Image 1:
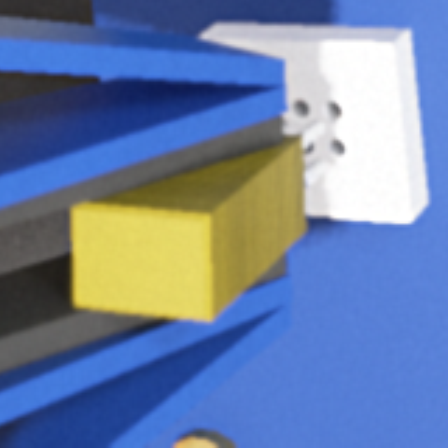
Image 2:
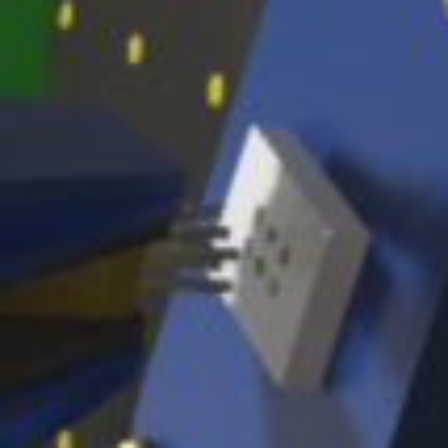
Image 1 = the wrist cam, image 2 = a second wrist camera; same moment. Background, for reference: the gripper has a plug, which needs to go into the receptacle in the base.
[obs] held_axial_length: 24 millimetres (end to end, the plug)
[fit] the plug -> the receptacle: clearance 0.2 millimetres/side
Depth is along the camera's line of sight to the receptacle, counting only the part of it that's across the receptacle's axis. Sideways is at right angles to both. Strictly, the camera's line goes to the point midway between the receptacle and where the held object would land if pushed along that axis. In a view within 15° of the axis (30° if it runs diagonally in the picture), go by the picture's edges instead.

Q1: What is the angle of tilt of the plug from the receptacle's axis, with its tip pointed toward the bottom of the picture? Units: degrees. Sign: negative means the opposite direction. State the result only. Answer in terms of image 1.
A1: 1

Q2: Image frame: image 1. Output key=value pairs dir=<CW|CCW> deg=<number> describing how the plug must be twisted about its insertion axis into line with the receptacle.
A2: dir=CCW deg=3

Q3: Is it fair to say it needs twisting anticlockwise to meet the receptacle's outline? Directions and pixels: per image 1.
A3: Yes

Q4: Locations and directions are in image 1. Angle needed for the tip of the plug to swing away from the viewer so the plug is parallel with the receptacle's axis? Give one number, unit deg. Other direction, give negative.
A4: -7

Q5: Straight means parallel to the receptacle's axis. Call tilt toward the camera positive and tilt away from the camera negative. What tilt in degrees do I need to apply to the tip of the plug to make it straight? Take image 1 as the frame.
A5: +7°
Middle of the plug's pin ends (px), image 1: (281, 144)
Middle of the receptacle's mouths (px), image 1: (301, 128)
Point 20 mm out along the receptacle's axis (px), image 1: (168, 246)
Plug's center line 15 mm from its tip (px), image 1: (197, 214)
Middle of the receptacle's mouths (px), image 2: (265, 250)
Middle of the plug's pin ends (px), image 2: (224, 248)
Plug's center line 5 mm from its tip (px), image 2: (157, 245)
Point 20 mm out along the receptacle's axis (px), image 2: (4, 228)
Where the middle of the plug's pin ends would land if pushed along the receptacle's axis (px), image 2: (264, 252)
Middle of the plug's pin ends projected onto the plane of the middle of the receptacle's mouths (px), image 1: (301, 127)
